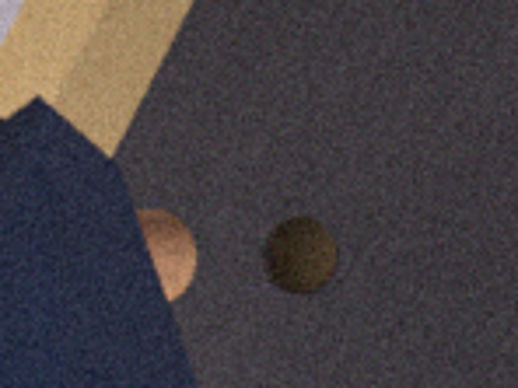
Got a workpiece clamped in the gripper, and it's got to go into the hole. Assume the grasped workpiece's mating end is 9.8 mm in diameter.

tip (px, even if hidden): [159, 255]
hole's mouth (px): [299, 253]
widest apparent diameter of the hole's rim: 77 px
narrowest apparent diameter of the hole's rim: 71 px
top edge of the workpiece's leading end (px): [158, 217]
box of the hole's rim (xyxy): [263, 215, 335, 291]
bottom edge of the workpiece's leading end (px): [160, 293]
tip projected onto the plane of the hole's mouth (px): [299, 247]
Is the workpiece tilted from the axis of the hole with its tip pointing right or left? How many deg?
Unclear from this view: probably between 14° left and 48° right. A closer look or another angle would help.
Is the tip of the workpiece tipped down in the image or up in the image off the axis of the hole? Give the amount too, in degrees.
Can't tell exactly from this view: somewhere between 41° up and 22° down. I'd look again from closer, or from another side.
